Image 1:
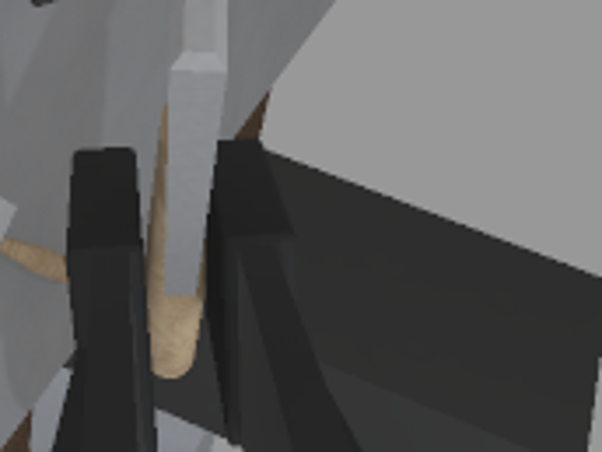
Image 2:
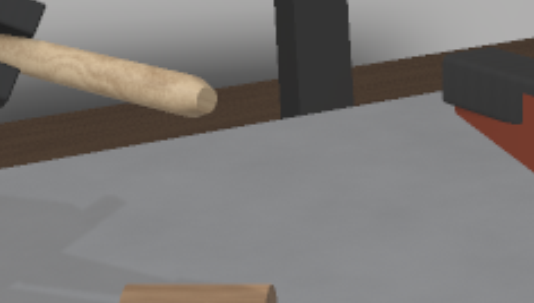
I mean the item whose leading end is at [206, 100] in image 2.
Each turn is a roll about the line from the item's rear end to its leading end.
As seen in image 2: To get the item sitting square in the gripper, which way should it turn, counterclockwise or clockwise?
clockwise

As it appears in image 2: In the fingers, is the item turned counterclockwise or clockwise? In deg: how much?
6 deg counterclockwise
